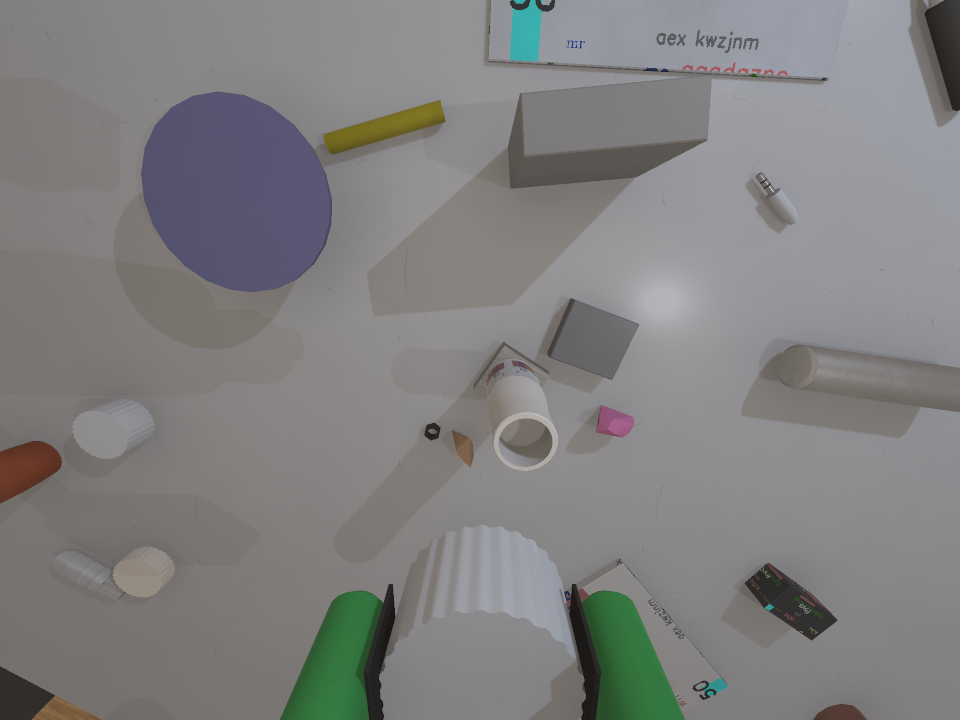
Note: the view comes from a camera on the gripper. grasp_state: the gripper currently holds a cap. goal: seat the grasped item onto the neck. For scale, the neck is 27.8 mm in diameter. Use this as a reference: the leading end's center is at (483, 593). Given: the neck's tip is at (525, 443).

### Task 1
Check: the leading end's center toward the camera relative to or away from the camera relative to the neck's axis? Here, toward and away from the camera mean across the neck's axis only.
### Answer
toward

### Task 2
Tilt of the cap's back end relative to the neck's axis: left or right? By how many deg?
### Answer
1° left

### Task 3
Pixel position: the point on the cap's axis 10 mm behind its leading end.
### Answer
(482, 640)

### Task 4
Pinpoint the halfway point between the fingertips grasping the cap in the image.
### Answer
(482, 617)

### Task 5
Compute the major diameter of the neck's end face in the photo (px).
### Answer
63

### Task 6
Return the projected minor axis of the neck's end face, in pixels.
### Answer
56

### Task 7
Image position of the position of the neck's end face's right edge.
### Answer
(557, 439)

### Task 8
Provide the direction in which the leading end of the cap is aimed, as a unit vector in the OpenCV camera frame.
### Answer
[0.02, -0.21, 0.98]

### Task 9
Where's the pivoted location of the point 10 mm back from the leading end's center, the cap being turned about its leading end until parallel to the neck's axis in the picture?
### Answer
(483, 642)

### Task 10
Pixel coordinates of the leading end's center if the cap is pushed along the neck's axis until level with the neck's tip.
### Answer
(483, 429)

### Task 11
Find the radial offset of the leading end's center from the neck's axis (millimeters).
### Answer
19.0
